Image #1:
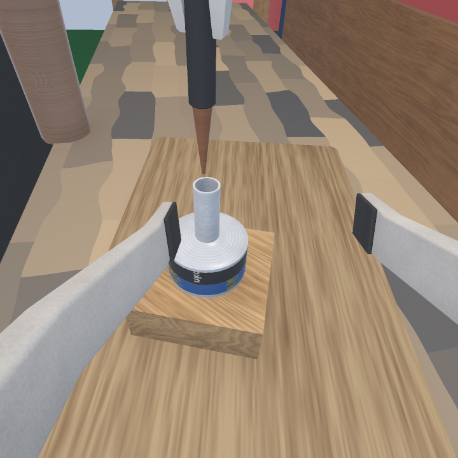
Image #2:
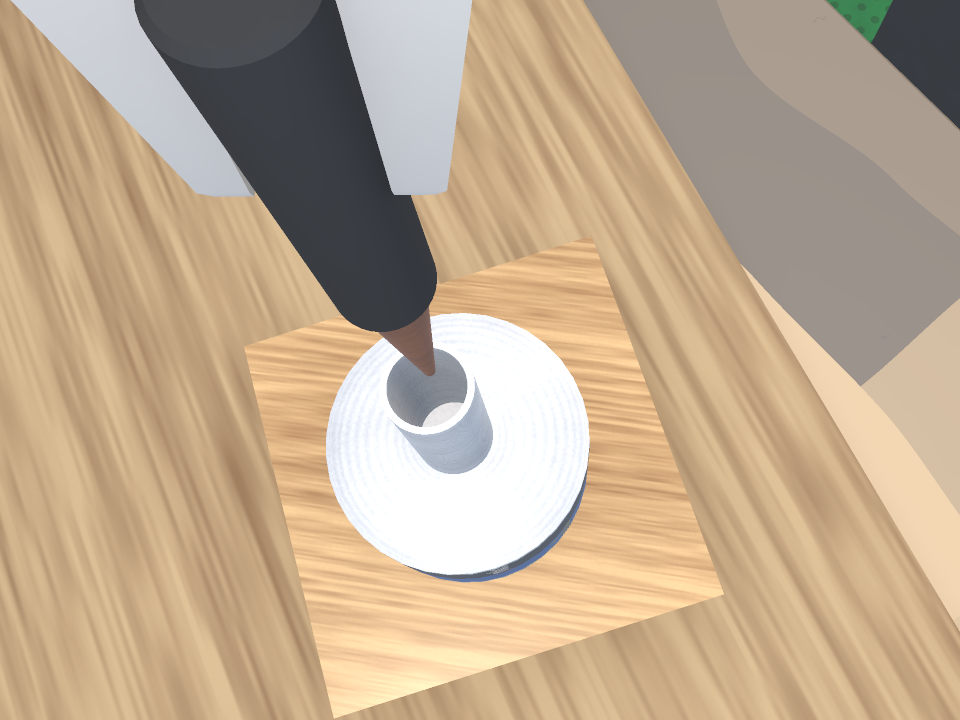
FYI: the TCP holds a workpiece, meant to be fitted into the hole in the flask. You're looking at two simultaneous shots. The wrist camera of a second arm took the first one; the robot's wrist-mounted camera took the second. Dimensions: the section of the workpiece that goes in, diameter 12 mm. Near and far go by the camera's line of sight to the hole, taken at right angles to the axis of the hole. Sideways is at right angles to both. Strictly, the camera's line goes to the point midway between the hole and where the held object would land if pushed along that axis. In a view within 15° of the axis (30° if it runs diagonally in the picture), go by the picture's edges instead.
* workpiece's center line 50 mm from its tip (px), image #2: (382, 277)
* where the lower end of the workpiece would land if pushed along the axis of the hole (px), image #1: (203, 184)
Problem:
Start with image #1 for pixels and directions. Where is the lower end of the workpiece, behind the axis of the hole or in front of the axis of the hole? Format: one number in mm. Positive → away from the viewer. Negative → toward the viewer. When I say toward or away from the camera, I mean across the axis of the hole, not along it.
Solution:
0.3
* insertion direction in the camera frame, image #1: [-0.04, 0.72, 0.69]
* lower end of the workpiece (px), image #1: (203, 173)
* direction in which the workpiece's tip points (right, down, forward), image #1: [-0.04, 0.72, 0.69]
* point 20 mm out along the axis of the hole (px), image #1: (206, 160)
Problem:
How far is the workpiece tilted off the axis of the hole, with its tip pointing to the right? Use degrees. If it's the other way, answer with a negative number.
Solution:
0
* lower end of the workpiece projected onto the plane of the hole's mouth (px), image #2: (436, 382)
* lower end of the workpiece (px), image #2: (429, 370)
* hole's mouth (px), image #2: (426, 387)
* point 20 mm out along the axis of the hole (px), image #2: (411, 359)
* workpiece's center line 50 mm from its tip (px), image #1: (202, 100)
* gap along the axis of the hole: 9.6 mm
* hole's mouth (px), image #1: (206, 184)
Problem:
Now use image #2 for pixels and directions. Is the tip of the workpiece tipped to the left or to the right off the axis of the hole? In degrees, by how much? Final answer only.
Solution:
0°
